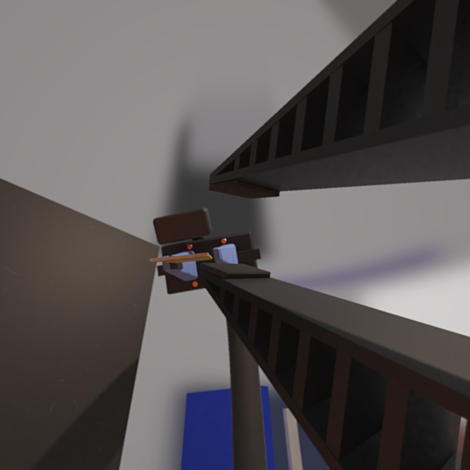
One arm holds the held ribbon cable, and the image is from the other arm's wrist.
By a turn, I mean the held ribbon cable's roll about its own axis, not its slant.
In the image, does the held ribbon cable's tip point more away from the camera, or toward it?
toward
